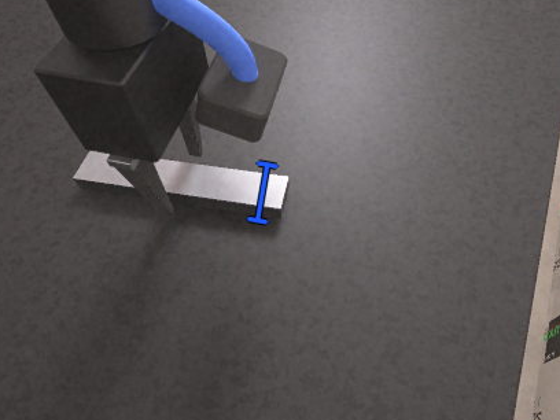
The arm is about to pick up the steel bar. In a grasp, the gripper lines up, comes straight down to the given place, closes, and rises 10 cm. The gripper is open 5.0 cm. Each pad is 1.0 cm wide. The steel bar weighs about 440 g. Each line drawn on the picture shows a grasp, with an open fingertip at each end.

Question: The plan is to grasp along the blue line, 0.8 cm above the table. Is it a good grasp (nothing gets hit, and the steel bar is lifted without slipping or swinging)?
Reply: No.
